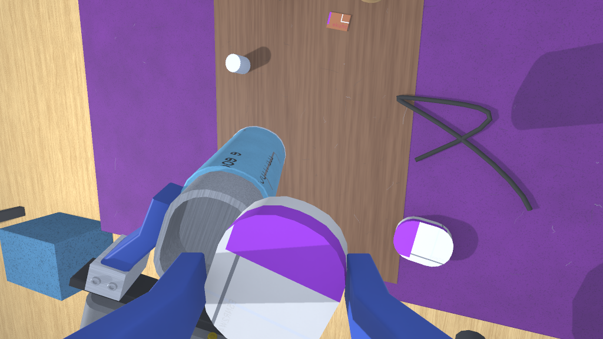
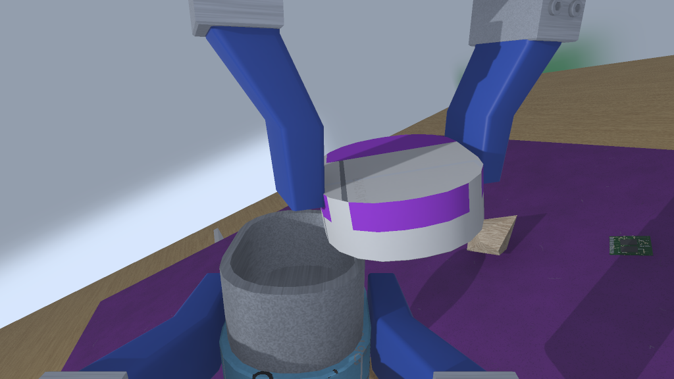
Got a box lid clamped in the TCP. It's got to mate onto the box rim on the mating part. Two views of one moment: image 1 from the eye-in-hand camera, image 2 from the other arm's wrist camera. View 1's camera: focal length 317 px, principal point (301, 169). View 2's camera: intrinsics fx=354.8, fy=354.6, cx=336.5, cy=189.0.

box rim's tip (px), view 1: (205, 248)
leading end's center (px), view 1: (281, 265)
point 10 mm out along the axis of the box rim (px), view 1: (197, 262)
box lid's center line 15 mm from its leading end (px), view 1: (270, 290)
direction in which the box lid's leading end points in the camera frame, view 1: [0.19, -0.30, 0.93]
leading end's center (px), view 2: (396, 208)
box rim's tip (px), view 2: (297, 242)
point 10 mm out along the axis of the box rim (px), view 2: (296, 211)
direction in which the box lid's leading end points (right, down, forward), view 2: [0.17, 0.92, 0.36]
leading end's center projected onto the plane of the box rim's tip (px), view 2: (395, 228)
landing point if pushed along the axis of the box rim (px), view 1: (282, 255)

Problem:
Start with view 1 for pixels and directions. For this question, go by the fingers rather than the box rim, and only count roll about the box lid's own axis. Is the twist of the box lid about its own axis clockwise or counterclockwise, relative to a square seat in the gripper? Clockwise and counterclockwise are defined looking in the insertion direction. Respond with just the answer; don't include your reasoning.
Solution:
clockwise

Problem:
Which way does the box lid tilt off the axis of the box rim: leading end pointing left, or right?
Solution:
right

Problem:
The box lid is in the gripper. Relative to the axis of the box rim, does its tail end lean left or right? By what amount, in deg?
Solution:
left, 10°

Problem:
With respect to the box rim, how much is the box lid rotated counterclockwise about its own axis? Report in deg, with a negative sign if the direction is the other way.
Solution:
1

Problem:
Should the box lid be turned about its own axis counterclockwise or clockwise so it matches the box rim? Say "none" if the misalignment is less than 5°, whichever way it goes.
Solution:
none

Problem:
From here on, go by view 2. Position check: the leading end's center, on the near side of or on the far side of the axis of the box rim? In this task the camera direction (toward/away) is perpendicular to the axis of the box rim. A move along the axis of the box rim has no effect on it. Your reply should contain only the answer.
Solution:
far side

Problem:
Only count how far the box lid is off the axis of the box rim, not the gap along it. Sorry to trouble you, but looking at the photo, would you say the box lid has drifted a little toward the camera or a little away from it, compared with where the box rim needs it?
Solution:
away
